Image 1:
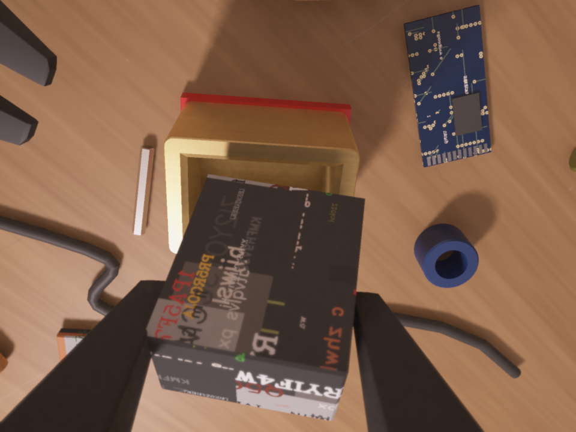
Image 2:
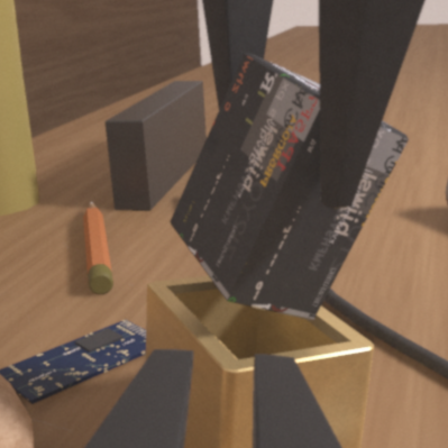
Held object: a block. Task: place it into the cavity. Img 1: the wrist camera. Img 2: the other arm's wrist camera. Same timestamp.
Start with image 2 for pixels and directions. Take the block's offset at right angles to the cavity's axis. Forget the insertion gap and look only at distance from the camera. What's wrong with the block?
Too far from the camera.

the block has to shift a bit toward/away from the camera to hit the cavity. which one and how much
toward, 6.2 mm

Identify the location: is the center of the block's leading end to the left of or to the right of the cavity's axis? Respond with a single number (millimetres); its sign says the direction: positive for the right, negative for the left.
-5.0

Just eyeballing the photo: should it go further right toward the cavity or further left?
It should go further right.

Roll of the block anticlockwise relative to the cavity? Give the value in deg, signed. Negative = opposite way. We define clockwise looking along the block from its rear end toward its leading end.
0.0

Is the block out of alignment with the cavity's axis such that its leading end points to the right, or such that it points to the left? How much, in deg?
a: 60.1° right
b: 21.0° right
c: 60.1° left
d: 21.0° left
d

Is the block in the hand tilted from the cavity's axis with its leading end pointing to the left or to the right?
Left

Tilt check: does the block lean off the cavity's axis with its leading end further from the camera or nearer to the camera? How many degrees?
Nearer, 0.7°
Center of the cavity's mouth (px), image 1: [259, 204]
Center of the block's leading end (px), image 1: [284, 216]
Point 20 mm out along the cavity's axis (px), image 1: [256, 237]
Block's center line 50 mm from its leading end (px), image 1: [248, 366]
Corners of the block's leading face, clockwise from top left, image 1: [211, 174], [362, 198], [349, 253], [216, 232]
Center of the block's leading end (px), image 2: [237, 270]
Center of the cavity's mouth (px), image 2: [252, 311]
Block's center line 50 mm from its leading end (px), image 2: [316, 106]
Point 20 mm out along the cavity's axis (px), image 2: [257, 243]
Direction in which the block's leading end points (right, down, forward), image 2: [-0.42, 0.86, 0.28]
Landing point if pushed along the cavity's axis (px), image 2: [235, 302]
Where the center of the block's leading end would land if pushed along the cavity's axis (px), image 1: [284, 201]
